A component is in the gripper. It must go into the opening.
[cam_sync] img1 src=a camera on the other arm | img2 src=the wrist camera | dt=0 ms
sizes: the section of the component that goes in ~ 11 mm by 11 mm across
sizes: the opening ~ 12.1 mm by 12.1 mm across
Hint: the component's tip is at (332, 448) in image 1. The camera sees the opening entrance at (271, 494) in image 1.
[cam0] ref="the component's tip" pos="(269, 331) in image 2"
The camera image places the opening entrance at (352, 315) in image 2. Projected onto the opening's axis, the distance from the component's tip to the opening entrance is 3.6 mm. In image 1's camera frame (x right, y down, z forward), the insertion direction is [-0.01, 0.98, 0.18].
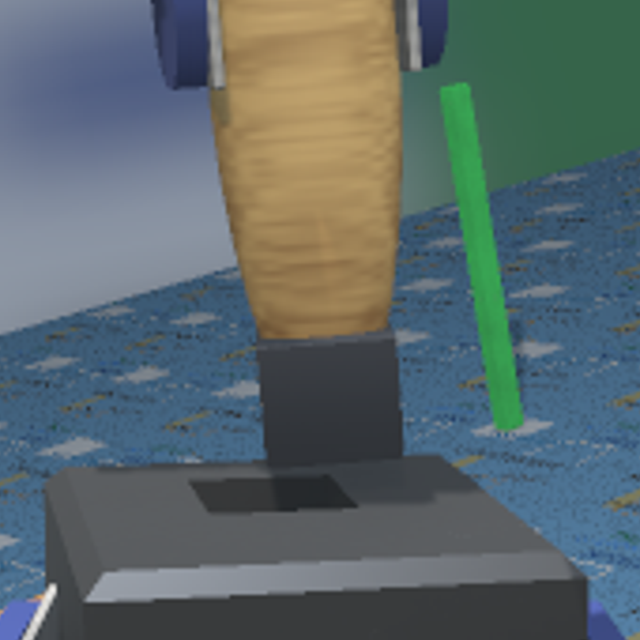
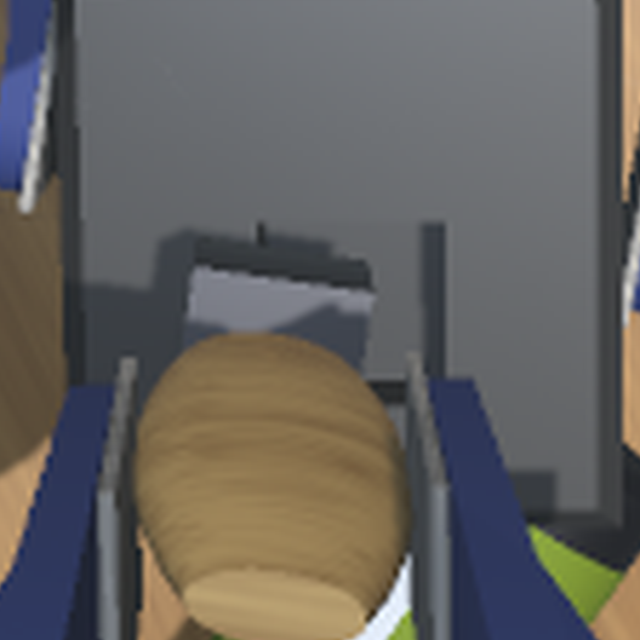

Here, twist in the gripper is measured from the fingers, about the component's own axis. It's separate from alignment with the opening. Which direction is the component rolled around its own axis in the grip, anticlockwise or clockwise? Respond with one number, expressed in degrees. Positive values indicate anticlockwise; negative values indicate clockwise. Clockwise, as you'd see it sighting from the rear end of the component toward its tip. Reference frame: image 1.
-9.7
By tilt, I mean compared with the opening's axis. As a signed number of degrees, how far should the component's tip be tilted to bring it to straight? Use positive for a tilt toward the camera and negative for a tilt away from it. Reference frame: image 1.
+1.5°
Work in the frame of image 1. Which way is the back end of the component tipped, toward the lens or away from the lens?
Toward the lens
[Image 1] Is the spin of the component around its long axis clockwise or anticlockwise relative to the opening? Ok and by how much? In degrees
Clockwise, 9.7 degrees
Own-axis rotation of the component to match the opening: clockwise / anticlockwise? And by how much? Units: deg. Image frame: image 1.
Anticlockwise, 9.7 degrees
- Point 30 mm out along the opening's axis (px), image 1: (272, 122)
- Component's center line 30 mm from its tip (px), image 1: (304, 78)
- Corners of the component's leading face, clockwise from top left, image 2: (200, 238), (363, 262), (338, 422), (176, 398)
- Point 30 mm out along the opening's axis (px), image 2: (321, 446)
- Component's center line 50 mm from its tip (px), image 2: (274, 579)
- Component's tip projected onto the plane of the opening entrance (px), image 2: (274, 317)
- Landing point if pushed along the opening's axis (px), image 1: (332, 491)
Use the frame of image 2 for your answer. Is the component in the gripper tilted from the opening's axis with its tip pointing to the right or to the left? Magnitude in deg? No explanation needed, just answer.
Left, 5.0 degrees
